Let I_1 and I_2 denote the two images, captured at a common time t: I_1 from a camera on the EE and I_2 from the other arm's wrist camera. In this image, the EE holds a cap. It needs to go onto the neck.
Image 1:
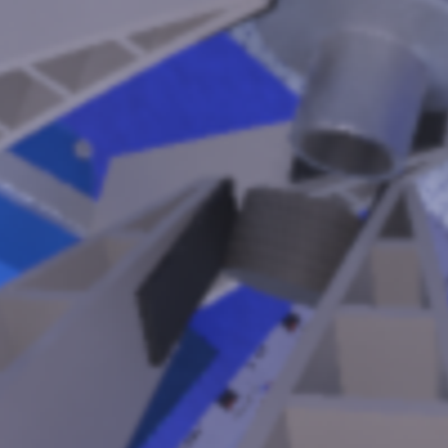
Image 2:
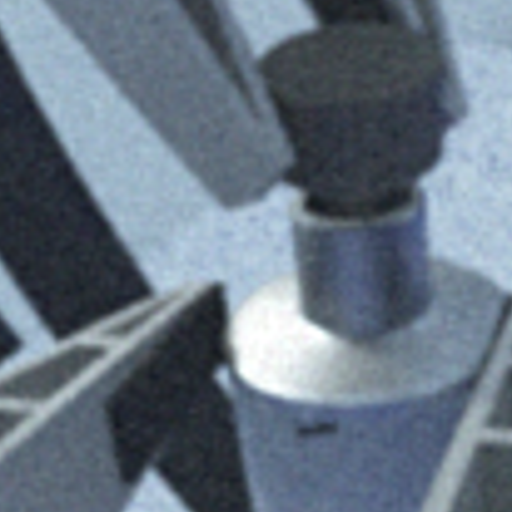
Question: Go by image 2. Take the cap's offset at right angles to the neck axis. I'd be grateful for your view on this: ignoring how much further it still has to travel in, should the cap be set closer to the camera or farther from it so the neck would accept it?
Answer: farther
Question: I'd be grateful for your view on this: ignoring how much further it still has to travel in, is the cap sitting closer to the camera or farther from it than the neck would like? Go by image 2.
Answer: closer
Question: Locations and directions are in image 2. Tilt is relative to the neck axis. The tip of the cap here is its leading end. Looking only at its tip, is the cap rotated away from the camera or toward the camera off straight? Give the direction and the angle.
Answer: Away from the camera, 8°
